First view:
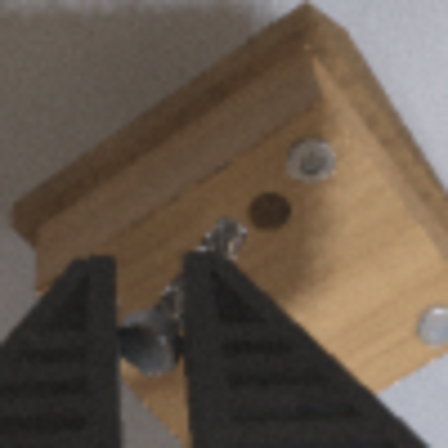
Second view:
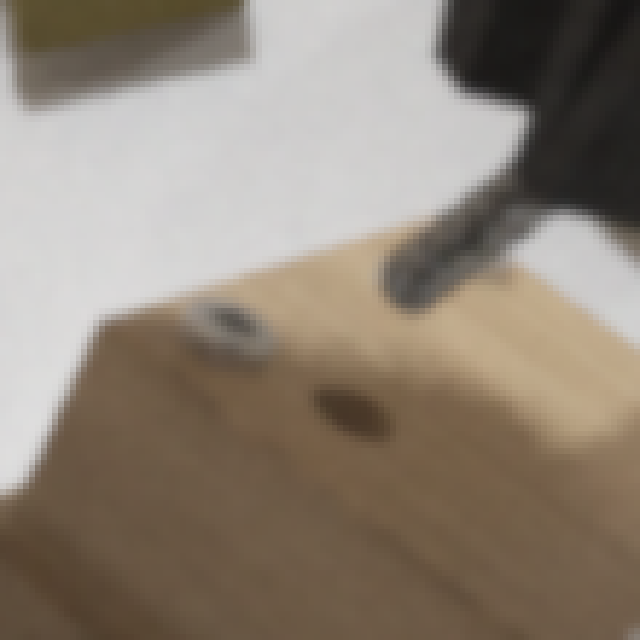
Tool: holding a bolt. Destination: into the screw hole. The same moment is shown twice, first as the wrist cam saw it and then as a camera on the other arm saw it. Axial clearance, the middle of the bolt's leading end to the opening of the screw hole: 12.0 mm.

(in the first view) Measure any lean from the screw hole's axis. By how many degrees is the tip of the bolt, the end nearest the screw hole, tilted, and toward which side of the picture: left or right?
29° to the right

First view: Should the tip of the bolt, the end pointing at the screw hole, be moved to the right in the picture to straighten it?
No
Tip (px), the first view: [231, 230]
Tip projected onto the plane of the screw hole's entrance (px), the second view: [316, 459]

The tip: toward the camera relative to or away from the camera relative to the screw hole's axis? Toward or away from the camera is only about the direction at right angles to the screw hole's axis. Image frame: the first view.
Toward
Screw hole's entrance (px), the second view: [354, 413]
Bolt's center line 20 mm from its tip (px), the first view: [155, 335]

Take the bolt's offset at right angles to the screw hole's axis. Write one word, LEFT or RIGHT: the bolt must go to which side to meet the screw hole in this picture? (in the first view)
RIGHT
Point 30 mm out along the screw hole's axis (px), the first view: [298, 353]
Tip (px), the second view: [402, 285]
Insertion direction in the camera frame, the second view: [-0.41, 0.86, 0.30]

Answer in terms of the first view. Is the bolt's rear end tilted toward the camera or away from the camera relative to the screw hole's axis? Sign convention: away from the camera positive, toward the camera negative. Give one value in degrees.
1
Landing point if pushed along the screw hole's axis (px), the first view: [223, 180]
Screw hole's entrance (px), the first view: [268, 212]
